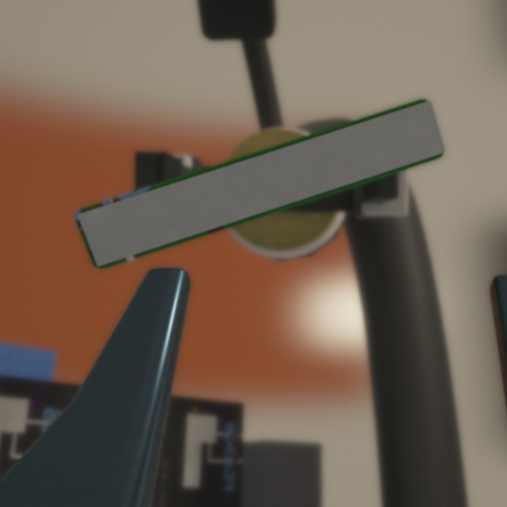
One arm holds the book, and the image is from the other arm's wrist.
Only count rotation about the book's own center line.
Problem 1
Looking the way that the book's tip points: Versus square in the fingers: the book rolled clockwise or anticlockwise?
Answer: Clockwise
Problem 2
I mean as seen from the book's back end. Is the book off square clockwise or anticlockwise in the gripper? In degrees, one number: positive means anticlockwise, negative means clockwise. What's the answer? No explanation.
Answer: -19
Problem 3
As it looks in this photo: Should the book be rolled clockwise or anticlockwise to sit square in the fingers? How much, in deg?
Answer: 19° clockwise
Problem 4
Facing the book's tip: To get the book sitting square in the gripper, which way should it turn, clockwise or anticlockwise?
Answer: Clockwise
